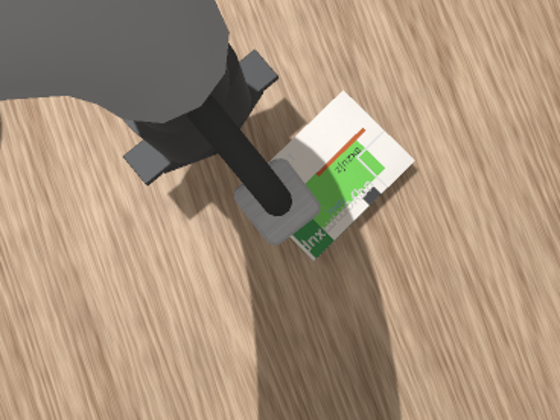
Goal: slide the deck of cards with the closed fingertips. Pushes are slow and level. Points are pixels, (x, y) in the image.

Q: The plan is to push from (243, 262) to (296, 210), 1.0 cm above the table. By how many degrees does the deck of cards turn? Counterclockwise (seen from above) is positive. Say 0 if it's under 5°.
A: 0
